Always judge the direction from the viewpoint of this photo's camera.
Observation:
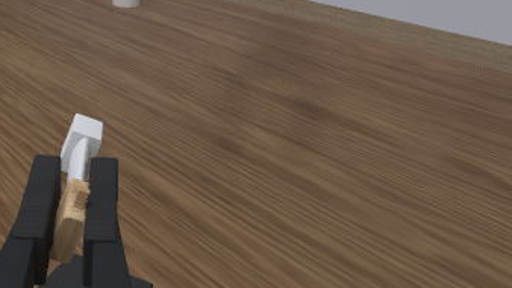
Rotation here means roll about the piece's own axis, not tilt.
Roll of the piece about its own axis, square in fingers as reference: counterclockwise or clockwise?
clockwise
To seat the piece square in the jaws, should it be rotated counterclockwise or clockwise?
counterclockwise
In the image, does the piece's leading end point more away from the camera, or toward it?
away
